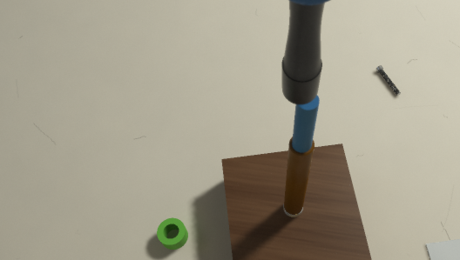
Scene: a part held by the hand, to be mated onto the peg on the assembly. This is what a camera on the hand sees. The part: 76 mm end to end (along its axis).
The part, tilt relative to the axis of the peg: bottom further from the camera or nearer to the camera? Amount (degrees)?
9.8° further
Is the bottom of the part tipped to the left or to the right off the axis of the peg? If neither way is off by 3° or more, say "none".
none
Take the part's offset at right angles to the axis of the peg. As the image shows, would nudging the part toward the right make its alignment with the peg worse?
No
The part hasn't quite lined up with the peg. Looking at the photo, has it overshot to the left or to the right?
It has overshot to the left.
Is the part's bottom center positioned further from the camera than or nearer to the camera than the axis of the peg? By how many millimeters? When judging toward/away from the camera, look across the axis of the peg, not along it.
0 mm
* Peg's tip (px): [307, 100]
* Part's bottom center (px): [300, 88]
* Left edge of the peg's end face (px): [296, 98]
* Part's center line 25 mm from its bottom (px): [302, 54]
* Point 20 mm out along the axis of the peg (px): [312, 68]
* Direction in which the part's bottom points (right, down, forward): [0.00, 0.29, 0.96]
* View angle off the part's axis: 26.6°
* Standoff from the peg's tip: 7 mm
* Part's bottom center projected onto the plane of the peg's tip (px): [299, 99]
